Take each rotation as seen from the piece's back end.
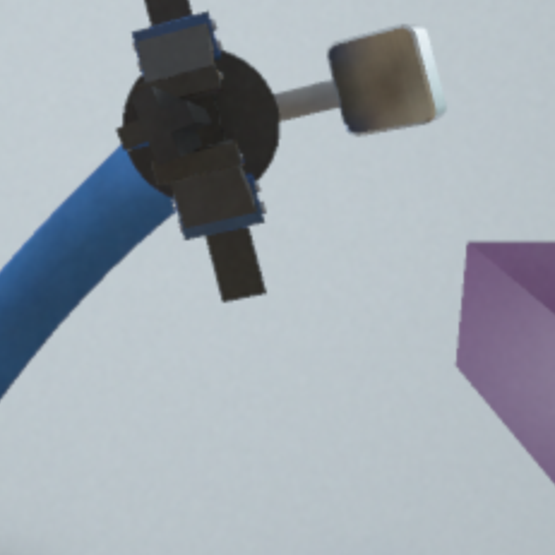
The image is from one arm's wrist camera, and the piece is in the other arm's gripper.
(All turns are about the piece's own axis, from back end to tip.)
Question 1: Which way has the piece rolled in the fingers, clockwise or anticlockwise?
clockwise
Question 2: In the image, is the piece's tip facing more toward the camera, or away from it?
toward
